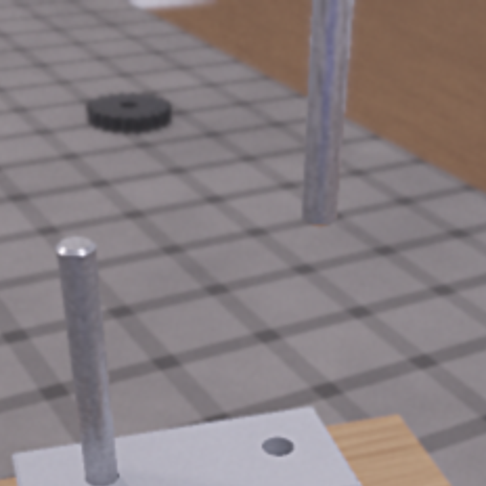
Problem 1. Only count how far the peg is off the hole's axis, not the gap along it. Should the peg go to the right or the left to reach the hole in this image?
The left

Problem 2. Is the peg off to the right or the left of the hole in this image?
The right

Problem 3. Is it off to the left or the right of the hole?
right

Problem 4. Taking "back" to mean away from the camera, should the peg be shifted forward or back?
forward

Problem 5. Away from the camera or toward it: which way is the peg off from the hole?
away
